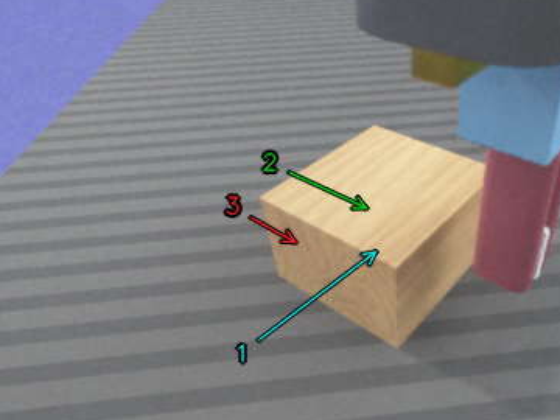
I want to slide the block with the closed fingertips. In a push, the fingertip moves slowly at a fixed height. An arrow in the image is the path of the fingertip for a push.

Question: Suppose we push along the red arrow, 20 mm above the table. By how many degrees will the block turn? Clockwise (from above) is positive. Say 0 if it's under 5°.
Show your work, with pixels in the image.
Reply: The push goes from [250, 217] to [295, 242].
In the image, it goes mostly right.
The center of mass is at [384, 224].
The push's line passes below the center of mass.
Pushing right, below the center of mass, turns it counterclockwise.
Answer: -16
